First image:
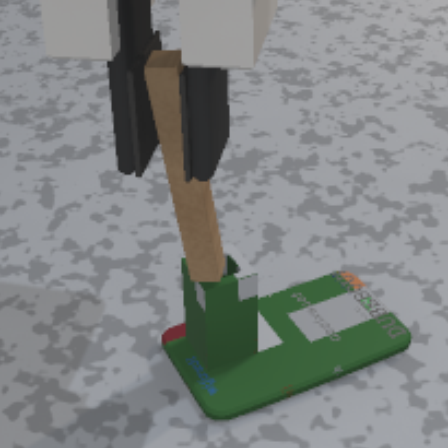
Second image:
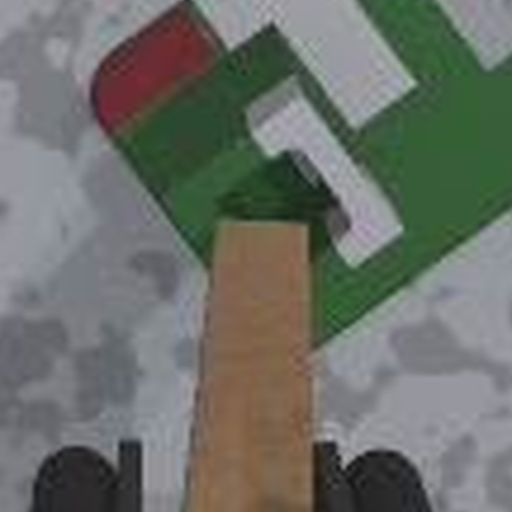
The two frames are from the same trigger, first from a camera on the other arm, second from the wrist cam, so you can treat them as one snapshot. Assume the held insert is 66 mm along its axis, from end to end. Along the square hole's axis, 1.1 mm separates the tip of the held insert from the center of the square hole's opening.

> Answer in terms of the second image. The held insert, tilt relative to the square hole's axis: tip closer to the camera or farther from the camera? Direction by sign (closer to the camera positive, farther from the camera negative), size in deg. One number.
4
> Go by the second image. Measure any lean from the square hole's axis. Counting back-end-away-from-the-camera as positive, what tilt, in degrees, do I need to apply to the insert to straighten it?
-4 degrees
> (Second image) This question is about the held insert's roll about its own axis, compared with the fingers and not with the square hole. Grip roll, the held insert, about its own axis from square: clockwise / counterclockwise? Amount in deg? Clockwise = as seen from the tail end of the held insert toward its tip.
0°
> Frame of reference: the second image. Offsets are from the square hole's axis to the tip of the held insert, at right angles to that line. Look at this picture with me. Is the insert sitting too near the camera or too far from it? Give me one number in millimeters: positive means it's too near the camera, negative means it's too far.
-3.3 mm
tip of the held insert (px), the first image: (208, 271)
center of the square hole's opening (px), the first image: (218, 266)
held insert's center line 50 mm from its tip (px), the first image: (176, 117)
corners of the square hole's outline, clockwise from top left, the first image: (196, 261), (226, 252), (241, 270), (210, 280)
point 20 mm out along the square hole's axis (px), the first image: (216, 206)
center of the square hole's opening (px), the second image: (283, 217)
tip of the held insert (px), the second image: (261, 265)
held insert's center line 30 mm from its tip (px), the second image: (251, 479)
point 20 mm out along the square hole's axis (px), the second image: (309, 313)
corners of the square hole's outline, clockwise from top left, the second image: (210, 206), (294, 144), (356, 228), (272, 289)
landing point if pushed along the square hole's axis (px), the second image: (260, 260)
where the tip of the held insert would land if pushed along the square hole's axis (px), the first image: (208, 274)
